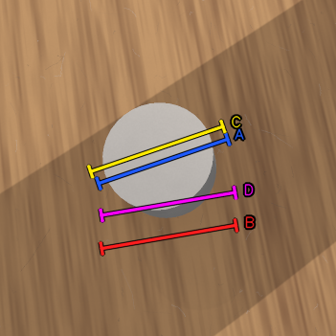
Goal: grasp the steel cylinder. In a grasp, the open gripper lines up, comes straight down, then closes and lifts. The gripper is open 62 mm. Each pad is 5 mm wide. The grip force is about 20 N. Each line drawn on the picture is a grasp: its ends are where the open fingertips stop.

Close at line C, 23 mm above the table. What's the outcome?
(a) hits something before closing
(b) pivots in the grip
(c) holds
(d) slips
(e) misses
c
